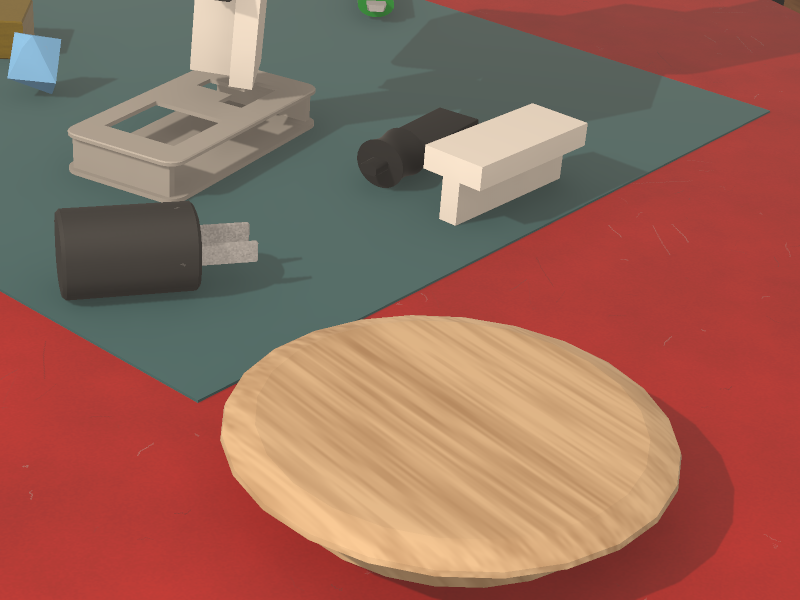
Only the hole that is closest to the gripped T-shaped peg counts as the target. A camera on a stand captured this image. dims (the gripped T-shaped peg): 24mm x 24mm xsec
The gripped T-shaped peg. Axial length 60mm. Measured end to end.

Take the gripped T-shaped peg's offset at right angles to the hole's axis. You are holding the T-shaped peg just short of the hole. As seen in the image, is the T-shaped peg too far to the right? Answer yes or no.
No

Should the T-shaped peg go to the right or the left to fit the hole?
It should go to the right.

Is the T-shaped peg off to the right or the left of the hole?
It's off to the left.

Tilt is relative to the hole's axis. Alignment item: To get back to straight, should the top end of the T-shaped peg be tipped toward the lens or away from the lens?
The top end should be tipped 6° away from the lens.

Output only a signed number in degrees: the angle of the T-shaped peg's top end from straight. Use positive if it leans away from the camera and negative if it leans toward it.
-6

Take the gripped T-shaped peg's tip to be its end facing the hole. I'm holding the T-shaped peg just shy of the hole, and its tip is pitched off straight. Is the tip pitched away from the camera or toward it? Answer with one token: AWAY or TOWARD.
AWAY

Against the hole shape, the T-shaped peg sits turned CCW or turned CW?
CCW

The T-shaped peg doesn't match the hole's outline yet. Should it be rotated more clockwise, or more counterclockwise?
It should be rotated more clockwise.

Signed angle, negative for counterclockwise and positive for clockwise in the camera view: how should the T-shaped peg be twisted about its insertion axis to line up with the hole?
26°

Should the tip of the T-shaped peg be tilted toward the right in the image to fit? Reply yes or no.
yes

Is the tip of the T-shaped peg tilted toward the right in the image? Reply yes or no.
no

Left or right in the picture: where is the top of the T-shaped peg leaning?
Right
